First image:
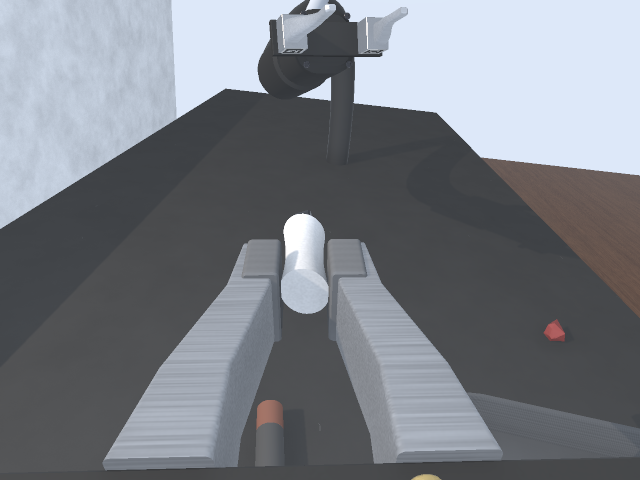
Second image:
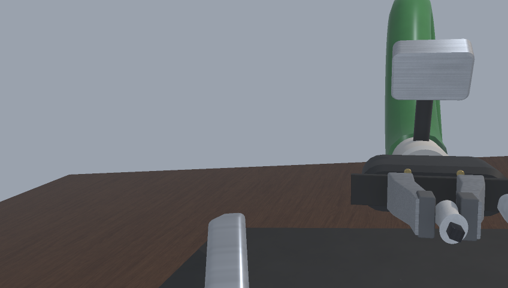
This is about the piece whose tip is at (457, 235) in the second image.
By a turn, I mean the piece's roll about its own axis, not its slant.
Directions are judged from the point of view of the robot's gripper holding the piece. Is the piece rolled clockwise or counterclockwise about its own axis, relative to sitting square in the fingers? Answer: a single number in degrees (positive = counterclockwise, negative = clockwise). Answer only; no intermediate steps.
19
